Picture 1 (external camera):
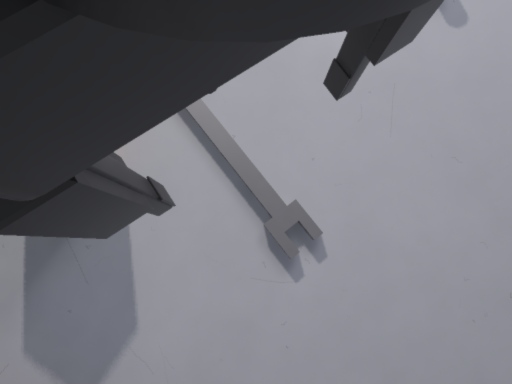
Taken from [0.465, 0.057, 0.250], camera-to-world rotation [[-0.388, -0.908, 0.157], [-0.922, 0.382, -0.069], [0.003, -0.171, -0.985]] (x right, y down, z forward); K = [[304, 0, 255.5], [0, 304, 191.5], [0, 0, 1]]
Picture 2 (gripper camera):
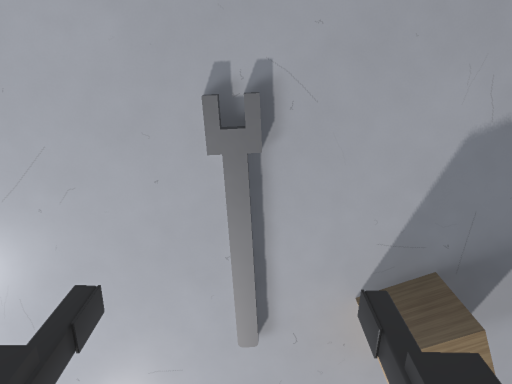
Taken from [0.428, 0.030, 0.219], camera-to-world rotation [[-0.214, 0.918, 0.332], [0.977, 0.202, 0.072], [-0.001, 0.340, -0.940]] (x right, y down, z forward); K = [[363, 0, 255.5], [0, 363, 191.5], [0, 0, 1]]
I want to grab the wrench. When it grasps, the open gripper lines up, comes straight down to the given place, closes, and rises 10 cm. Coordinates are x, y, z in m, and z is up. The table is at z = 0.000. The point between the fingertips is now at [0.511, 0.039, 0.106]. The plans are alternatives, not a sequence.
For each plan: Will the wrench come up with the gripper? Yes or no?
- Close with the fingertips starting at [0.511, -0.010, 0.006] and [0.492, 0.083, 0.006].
Yes
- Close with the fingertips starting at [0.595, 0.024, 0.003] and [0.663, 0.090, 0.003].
No
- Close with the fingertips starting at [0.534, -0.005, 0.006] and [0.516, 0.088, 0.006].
Yes
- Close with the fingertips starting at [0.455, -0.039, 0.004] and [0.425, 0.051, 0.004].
No
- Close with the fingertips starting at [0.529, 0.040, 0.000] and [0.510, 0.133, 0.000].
No
